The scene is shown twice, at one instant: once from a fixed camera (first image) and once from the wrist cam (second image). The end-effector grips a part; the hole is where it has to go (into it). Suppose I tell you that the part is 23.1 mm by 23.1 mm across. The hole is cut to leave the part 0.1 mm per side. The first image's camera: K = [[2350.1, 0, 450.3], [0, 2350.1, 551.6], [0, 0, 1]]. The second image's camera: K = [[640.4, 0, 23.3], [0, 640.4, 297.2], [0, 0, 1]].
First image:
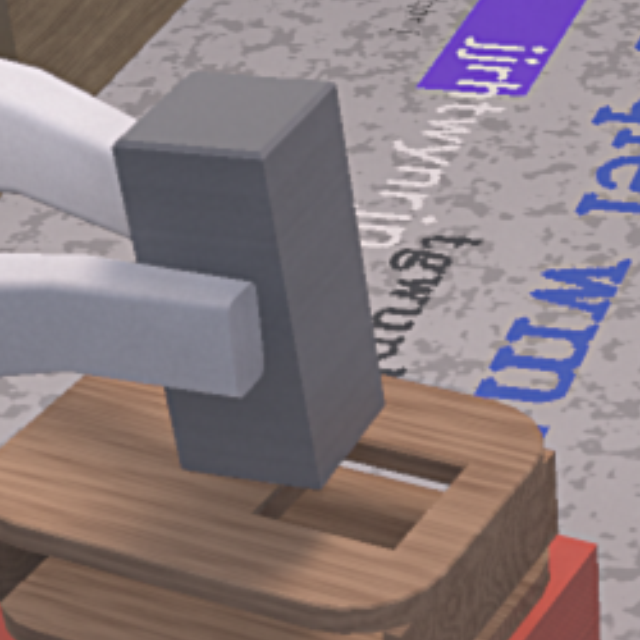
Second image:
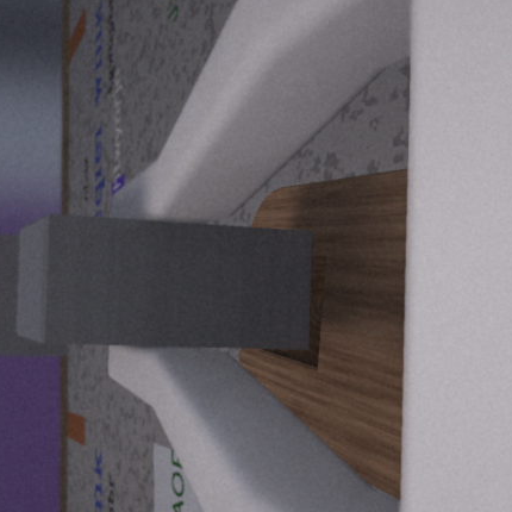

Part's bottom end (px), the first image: (285,441)
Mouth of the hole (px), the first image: (362,488)
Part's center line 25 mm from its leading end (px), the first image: (258,296)
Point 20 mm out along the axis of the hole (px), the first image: (350,376)
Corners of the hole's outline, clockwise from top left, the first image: (333,433), (465,464), (392,547), (257,512)
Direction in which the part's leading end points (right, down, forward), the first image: [0.11, 0.81, 0.58]
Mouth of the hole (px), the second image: (289,307)
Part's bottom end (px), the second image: (278,290)
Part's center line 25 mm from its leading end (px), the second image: (169,286)
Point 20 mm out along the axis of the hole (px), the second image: (207,305)
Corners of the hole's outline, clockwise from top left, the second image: (266,256), (324,258), (316,367), (259,349)
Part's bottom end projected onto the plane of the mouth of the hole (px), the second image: (316,291)
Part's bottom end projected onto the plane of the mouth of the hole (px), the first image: (291,489)
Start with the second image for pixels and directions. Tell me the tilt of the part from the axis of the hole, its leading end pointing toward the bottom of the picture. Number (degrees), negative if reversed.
1
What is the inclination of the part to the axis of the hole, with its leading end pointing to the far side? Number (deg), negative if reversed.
3
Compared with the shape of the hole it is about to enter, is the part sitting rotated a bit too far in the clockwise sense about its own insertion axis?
No
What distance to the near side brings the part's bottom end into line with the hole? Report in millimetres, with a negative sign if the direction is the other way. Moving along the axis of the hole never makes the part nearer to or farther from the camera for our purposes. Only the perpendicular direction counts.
-10.2
